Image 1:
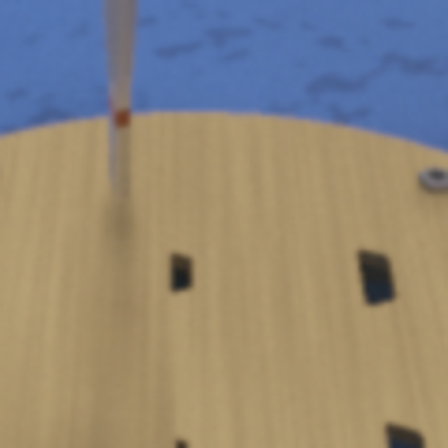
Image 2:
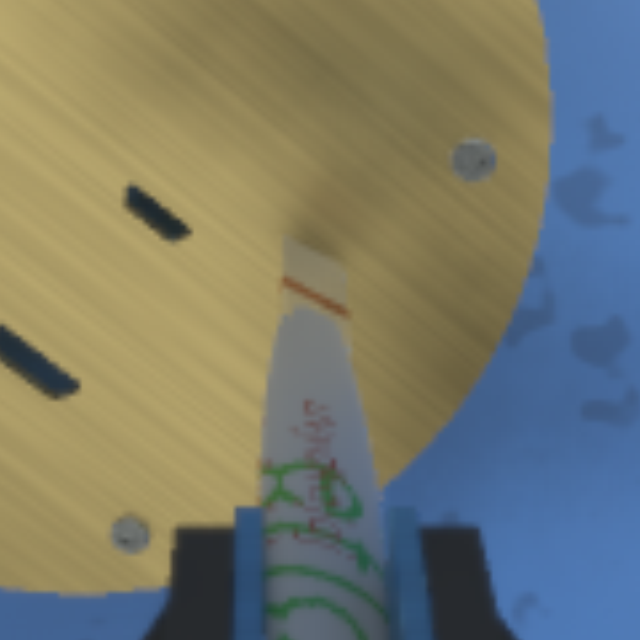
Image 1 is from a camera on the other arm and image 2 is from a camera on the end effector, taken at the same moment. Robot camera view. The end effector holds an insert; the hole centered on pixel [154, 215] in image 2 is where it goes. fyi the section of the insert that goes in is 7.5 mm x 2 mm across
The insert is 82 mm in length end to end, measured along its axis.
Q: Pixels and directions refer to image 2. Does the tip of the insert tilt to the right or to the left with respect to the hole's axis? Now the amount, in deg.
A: left, 6°

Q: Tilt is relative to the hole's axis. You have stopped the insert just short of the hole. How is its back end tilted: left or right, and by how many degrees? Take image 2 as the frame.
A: Right, 6°

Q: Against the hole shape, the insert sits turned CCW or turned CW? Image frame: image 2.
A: CCW

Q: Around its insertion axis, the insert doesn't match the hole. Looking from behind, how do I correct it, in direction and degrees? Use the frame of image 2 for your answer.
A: Clockwise by 9°

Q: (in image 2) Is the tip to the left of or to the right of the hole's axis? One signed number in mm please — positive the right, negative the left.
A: 16

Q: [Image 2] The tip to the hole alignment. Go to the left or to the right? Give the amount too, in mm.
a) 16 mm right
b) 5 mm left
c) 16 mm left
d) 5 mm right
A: c

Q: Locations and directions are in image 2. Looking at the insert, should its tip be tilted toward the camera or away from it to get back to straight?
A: away

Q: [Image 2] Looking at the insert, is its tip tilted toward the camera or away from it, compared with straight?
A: toward

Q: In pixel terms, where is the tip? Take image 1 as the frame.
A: (120, 190)

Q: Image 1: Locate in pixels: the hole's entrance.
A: (181, 272)

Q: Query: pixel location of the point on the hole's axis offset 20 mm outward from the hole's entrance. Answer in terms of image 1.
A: (183, 125)

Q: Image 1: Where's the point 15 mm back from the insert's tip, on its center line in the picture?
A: (119, 78)

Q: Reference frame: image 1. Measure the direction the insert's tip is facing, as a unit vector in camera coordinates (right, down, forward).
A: [0.03, 0.93, 0.36]

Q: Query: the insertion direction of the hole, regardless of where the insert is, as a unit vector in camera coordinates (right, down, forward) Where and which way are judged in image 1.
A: [0.05, 0.88, 0.47]

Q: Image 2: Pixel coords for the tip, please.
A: (308, 257)

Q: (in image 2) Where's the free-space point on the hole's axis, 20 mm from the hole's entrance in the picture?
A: (122, 286)

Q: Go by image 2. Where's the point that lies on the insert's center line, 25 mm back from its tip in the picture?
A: (314, 374)

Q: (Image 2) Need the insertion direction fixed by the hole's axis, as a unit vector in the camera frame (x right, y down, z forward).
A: [0.09, -0.46, 0.88]

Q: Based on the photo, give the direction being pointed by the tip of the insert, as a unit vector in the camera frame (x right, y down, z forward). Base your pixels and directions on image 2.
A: [0.00, -0.53, 0.85]

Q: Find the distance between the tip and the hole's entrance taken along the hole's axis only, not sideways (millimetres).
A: 2 mm

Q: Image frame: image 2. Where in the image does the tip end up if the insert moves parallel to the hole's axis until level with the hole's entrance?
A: (310, 250)

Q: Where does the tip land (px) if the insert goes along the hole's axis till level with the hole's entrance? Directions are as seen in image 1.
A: (120, 204)

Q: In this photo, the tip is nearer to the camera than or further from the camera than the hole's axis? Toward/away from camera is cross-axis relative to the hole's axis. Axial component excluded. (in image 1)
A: further

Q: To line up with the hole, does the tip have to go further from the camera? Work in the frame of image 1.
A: no
